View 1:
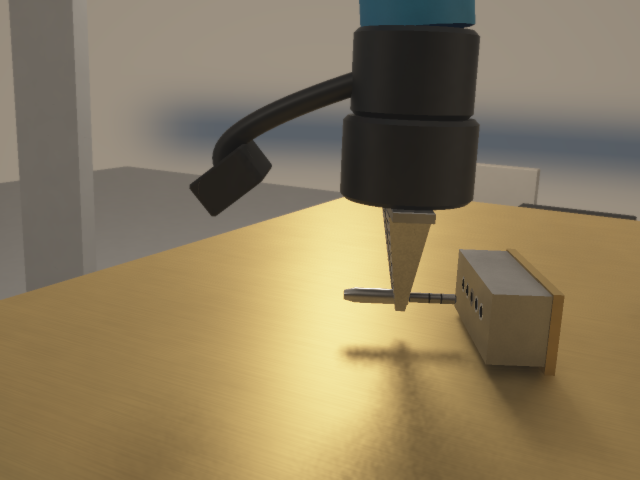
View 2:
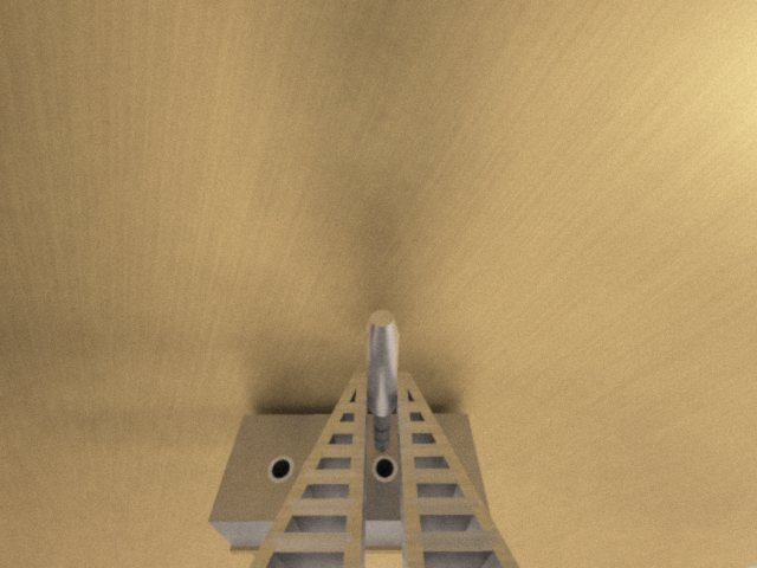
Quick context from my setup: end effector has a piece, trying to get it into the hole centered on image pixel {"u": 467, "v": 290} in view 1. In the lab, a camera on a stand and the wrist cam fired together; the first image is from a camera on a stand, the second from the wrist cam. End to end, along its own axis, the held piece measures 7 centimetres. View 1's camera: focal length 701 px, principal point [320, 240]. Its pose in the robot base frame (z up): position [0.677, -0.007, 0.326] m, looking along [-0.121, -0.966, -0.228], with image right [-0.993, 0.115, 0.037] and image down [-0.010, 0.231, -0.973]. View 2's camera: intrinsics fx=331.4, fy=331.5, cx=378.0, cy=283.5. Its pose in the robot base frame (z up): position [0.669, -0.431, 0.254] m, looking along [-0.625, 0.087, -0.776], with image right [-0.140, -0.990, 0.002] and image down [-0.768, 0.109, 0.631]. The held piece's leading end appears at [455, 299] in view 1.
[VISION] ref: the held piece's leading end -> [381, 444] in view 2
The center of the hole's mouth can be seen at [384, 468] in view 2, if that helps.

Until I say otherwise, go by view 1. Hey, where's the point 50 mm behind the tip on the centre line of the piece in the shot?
[376, 295]

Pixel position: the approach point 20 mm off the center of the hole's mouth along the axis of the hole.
[435, 289]

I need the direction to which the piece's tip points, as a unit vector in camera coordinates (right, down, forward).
[1.00, 0.04, -0.01]

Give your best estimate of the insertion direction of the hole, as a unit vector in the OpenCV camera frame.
[1.00, 0.04, 0.00]

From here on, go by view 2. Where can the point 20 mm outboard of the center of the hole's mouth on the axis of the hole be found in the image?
[384, 444]

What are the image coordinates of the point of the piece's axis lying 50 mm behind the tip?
[381, 366]

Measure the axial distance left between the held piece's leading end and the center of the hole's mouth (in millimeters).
7.0 mm

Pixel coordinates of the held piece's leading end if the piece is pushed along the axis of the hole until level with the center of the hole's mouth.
[382, 452]

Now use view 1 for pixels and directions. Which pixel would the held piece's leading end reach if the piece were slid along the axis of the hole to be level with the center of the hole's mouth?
[466, 299]

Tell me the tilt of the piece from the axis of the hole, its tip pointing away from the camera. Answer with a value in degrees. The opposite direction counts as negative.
0

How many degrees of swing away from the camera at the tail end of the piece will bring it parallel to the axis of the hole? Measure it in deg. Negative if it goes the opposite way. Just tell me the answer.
0
